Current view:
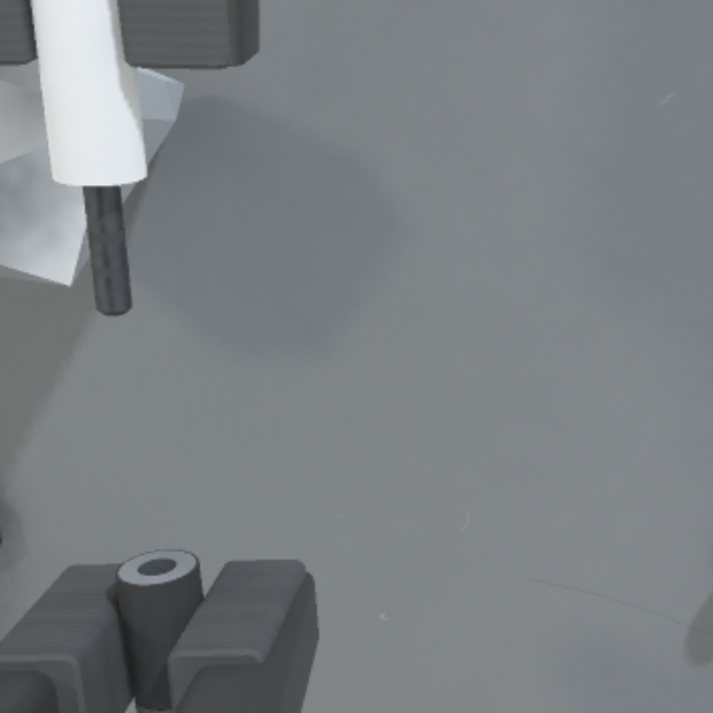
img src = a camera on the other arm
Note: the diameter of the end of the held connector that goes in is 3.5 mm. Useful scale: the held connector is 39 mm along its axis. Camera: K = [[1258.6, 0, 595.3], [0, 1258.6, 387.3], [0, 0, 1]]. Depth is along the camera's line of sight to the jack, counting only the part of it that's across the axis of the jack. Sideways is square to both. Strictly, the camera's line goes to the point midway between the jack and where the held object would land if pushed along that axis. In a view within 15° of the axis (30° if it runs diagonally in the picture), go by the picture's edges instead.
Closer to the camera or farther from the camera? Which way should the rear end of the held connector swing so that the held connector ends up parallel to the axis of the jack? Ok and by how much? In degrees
4° farther
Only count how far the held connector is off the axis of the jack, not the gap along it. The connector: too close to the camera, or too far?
Too far
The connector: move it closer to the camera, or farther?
Closer
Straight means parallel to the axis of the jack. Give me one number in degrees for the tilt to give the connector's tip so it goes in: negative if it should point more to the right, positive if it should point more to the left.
-2°
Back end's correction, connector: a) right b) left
b
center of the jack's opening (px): x=157, y=567
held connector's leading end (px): x=115, y=312
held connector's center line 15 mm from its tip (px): x=99, y=165
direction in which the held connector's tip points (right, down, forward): [-0.04, 0.93, 0.38]
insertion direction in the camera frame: [0.01, 0.94, 0.33]
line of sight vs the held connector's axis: 72°
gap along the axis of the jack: 28 mm
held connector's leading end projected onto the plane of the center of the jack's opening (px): x=151, y=562
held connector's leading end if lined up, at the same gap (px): x=121, y=315
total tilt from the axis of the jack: 4°
